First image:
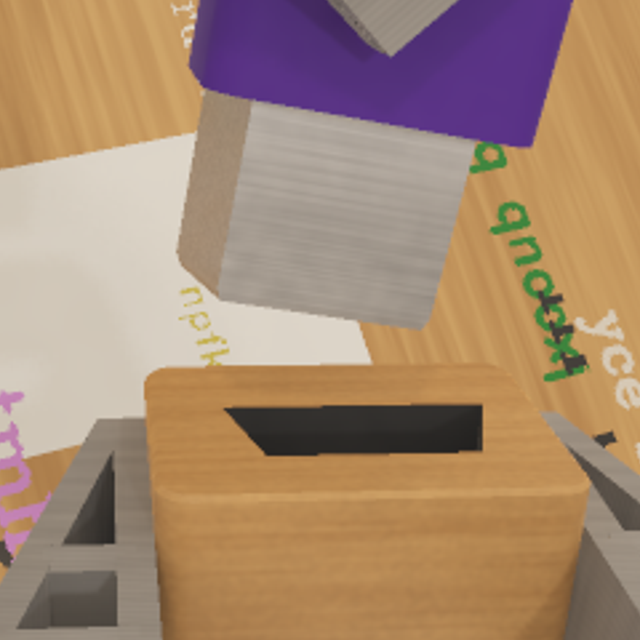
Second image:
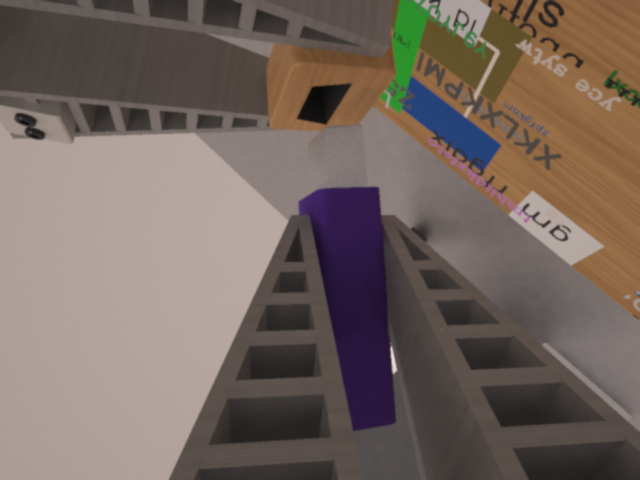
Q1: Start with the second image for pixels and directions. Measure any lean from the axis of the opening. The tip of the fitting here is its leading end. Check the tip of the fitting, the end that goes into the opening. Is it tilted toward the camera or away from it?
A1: Toward the camera
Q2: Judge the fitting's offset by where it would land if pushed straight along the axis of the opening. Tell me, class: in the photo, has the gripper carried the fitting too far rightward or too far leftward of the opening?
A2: It has carried it too far rightward.
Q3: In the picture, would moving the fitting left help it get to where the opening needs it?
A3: Yes
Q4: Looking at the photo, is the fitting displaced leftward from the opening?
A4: No
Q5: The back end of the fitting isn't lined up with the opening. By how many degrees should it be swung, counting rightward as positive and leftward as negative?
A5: +2°
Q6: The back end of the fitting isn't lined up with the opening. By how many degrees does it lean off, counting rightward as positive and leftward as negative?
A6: -2°
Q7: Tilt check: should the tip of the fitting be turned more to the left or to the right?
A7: left
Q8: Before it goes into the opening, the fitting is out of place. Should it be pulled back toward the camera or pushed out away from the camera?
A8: Pushed out
